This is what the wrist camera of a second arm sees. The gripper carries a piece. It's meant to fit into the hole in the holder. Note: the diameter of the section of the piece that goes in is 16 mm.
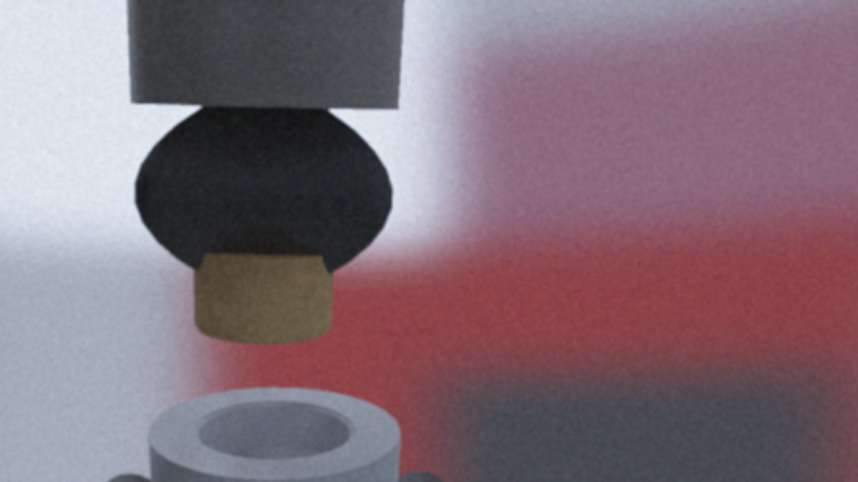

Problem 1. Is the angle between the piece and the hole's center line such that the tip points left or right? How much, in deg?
1° left
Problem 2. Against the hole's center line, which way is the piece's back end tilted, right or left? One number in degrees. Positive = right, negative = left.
1
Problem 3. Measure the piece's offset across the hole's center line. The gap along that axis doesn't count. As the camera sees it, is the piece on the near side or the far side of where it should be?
the far side
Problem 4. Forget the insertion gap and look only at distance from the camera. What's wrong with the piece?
Too far from the camera.
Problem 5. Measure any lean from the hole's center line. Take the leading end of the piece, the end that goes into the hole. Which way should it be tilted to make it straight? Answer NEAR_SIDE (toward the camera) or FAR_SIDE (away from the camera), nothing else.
FAR_SIDE
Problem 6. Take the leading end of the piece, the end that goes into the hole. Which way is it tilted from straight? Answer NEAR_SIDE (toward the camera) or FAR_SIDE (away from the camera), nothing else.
NEAR_SIDE
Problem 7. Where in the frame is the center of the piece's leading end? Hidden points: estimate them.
(262, 328)
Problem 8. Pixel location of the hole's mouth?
(274, 427)
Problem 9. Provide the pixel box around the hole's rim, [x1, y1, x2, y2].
[198, 402, 350, 457]
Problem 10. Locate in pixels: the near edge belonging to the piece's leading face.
(262, 344)
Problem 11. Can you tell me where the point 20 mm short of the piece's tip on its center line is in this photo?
(264, 148)
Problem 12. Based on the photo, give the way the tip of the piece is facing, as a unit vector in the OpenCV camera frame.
[-0.02, 0.94, 0.33]
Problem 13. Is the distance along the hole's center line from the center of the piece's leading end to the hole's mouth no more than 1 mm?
No
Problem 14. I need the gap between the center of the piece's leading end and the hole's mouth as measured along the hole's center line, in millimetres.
11.8
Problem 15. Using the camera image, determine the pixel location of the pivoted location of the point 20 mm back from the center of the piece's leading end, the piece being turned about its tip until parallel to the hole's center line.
(260, 149)
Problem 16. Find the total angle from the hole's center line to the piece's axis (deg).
2
